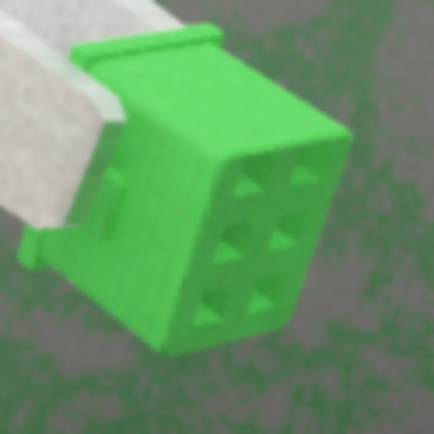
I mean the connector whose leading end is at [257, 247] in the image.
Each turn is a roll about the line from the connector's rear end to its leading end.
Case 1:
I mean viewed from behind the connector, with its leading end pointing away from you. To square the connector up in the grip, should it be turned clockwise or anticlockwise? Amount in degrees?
Anticlockwise, 10°
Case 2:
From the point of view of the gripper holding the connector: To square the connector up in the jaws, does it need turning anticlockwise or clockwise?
Anticlockwise
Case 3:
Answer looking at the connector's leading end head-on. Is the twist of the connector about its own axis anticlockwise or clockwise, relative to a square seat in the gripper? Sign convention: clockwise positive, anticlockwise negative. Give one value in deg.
-10
